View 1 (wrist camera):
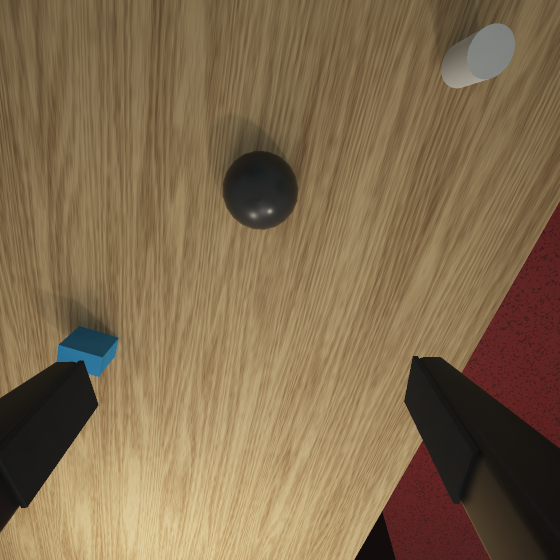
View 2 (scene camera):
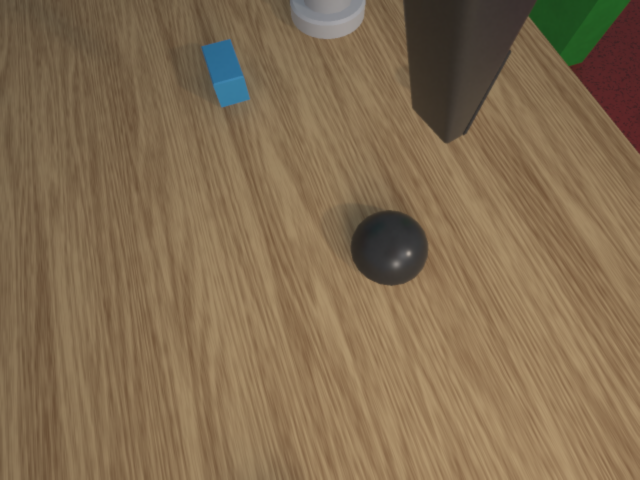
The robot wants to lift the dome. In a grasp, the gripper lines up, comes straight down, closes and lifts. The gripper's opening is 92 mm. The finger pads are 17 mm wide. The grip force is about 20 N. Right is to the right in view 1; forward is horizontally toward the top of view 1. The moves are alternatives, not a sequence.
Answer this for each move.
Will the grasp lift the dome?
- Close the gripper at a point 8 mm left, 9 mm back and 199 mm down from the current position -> No
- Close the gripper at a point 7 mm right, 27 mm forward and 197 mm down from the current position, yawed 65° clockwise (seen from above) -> No
